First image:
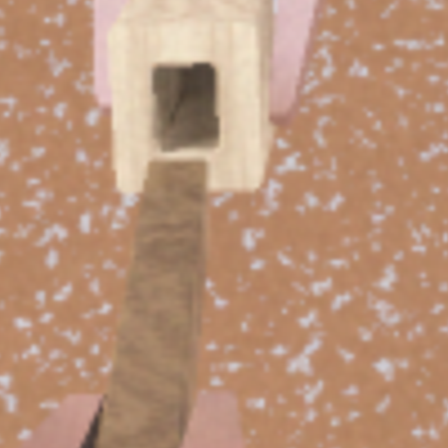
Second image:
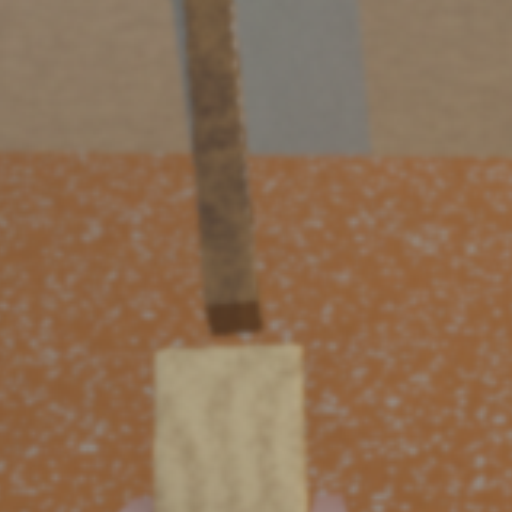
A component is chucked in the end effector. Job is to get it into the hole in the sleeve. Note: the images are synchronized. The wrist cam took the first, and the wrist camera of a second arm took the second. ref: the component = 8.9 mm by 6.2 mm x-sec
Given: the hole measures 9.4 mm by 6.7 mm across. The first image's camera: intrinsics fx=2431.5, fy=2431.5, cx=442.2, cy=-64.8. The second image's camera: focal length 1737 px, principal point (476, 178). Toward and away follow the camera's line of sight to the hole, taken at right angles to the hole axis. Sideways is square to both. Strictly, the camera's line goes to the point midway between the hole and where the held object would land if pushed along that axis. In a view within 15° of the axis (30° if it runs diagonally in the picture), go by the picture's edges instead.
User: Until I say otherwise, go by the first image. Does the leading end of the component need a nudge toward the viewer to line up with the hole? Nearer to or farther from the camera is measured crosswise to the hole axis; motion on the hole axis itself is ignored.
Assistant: yes
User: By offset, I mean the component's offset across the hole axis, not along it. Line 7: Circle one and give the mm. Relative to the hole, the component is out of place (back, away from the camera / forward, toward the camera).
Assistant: Back, away from the camera, 6.7 mm
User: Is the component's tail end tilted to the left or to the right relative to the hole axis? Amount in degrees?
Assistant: 4° right
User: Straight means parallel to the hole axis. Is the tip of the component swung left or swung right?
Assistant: It's swung left.
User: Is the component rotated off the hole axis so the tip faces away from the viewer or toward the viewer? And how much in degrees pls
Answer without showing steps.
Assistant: 0°
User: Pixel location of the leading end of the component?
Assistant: (178, 201)
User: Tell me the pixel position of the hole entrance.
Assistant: (185, 108)
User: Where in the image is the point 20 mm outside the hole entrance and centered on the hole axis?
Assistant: (165, 157)
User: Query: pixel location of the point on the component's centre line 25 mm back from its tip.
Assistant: (167, 285)
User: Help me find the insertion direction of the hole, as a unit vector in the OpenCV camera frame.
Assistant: [0.00, -0.17, 0.99]
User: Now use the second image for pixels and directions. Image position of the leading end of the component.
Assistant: (234, 319)
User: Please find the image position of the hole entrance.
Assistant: (231, 377)
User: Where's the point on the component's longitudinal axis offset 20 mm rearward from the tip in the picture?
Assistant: (222, 170)
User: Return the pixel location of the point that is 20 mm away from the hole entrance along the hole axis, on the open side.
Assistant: (229, 214)
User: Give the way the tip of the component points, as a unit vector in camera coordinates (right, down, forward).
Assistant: [0.14, 0.87, -0.47]
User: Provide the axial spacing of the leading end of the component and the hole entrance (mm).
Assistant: 10.0
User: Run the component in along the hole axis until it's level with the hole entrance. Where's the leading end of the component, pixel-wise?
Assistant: (235, 399)
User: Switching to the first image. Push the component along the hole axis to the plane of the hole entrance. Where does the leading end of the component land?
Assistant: (187, 175)
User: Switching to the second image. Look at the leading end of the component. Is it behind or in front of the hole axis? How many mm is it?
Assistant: 7.3 mm behind
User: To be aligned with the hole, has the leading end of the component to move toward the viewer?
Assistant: yes
